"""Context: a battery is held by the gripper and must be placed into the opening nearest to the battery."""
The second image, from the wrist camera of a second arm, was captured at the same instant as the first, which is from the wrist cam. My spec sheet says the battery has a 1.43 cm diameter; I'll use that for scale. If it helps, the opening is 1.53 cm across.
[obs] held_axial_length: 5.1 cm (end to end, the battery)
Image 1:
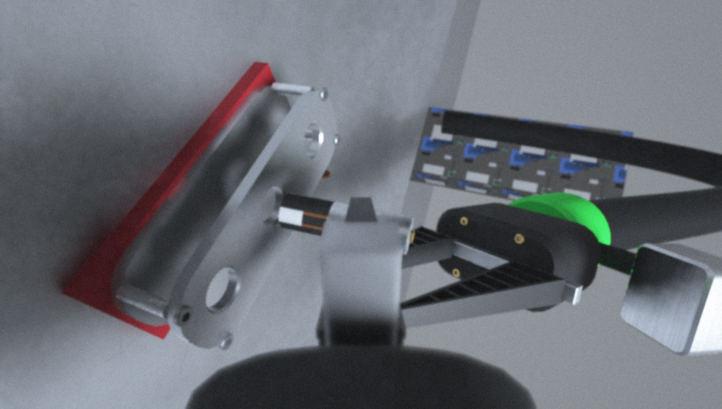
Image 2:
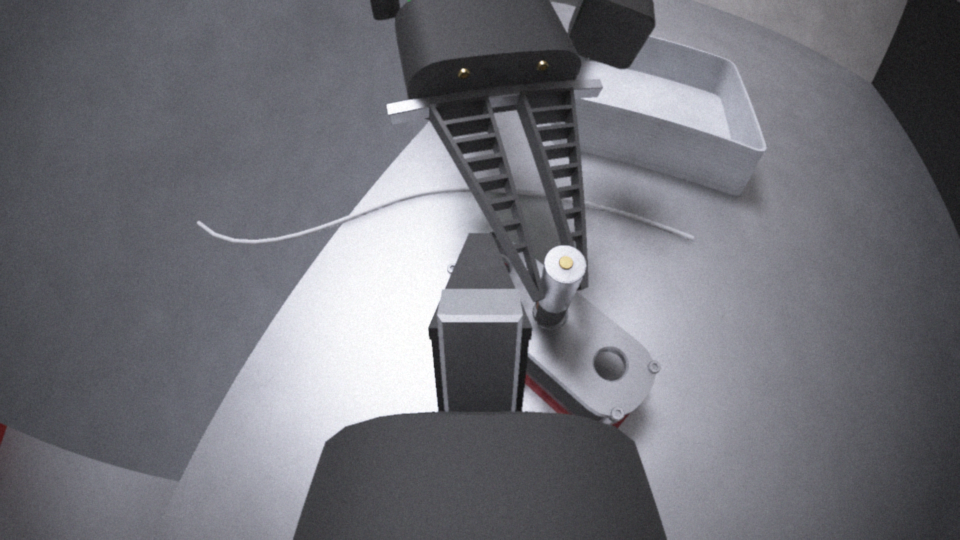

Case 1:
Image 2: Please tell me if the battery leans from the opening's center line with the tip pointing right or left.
Left

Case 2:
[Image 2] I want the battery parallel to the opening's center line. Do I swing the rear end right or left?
Left

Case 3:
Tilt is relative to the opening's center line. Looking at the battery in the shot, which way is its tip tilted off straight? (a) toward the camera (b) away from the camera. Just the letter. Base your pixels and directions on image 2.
b

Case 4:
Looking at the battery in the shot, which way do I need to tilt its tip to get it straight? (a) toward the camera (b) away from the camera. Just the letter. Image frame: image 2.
a

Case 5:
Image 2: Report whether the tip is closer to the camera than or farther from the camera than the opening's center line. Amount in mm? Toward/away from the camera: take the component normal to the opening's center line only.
Closer, 1.7 mm

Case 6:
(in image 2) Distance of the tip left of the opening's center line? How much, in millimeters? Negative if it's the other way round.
0.7
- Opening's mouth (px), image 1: (274, 205)
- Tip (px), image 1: (285, 210)
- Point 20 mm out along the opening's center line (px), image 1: (318, 216)
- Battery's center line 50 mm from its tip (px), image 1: (410, 235)
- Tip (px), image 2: (549, 311)
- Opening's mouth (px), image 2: (550, 313)
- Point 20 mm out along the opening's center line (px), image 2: (555, 291)
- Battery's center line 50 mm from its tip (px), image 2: (565, 263)
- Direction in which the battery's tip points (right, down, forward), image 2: [0.06, 0.42, 0.91]
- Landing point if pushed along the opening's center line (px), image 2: (548, 315)
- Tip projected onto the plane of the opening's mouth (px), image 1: (276, 207)

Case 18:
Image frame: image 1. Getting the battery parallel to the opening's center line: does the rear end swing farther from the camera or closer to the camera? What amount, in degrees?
Closer, 8°
